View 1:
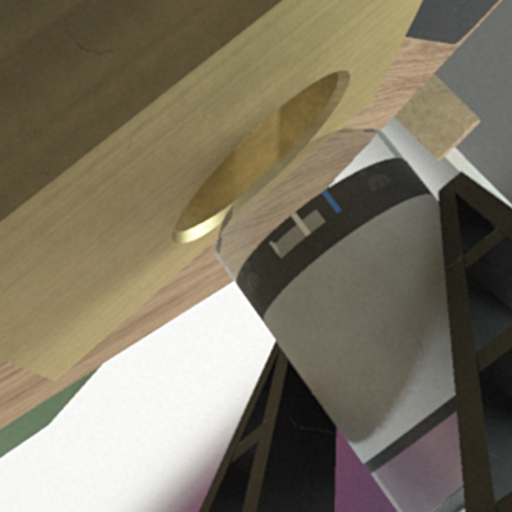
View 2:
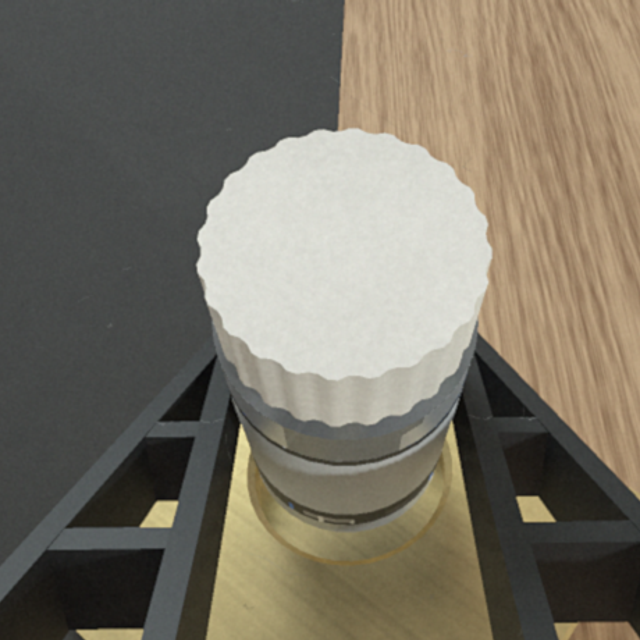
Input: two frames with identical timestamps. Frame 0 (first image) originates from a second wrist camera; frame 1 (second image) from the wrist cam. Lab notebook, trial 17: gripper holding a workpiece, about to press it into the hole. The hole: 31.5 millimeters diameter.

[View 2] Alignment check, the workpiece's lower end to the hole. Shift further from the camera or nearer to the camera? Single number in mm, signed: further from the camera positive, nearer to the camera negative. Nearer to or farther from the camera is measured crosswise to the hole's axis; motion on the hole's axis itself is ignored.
-1
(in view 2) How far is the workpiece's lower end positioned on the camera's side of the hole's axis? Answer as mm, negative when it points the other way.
-1
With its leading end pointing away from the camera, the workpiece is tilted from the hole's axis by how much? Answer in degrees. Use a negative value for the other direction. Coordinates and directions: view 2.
12
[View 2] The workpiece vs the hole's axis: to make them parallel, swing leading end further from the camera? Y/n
No
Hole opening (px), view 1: (264,159)
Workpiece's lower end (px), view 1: (295,187)
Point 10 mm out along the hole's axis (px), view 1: (314,209)
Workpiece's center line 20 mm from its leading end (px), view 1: (379,299)
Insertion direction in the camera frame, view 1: [-0.70, -0.71, 0.02]
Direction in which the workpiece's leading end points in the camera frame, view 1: [-0.60, -0.78, 0.18]
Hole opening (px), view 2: (348,465)
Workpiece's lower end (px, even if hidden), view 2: (346,443)
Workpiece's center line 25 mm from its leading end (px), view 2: (346,383)
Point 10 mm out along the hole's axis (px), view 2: (344,434)
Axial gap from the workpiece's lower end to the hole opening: 6 mm
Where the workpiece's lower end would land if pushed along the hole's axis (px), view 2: (349,460)
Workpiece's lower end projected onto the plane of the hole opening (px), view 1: (266,158)
